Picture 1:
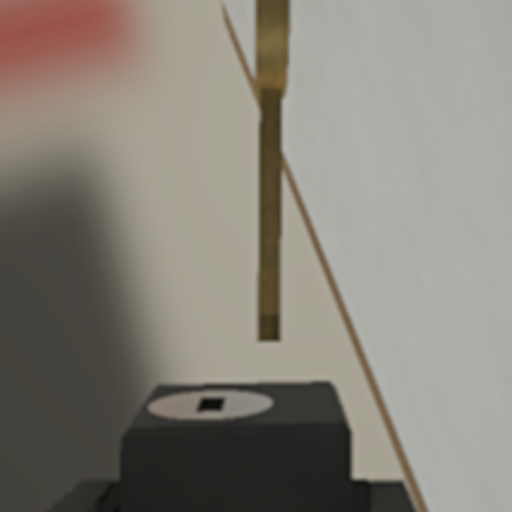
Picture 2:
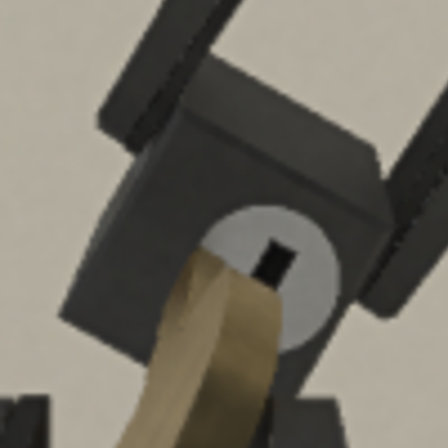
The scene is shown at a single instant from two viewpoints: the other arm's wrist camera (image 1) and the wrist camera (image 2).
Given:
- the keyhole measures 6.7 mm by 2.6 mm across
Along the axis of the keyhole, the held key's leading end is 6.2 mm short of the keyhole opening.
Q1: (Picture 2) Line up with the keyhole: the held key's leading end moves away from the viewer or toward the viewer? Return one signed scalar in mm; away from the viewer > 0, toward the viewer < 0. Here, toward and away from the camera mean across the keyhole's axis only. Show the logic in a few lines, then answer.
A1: Picture 2: tip at [196, 275], keyhole at [265, 279]
Picture 1: tip at [268, 340], keyhole at [211, 404]
Let g be the gap along the axis, d the offset away from picture 2's camera, and s the offset to the right in picture 2
s ≈ -5.6 mm
In picture 2 it looks -0.1 mm out along the axis: 0.3 g + 0.95 d + 0.06 s = -0.1
In picture 1 it looks 6.1 mm out along the axis: 0.98 g + 0.2 d - 0.07 s = 6.1
Solving: g = 6.2 mm, d = -1.7 mm
Answer: +1.7
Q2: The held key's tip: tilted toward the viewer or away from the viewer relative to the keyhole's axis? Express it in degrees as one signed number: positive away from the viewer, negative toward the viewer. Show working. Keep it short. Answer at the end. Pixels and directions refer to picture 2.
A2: Tip at [196, 275]
30 mm back along its center line: [158, 439]
If it were straight, that would be at [168, 429]
The difference has a component of 11.3 px away from the viewer
At about 16.36 px/mm, that's 11.3 / 16.36 = 0.7 mm
Its tail end leans asin(0.7 / 30) = 1° that way, so its tip points toward the viewer
Answer: -1
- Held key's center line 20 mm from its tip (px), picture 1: [270, 148]
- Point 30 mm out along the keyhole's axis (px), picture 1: [213, 111]
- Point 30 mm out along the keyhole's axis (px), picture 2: [258, 425]
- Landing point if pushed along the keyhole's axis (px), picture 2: [200, 252]
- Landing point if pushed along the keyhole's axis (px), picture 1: [268, 401]
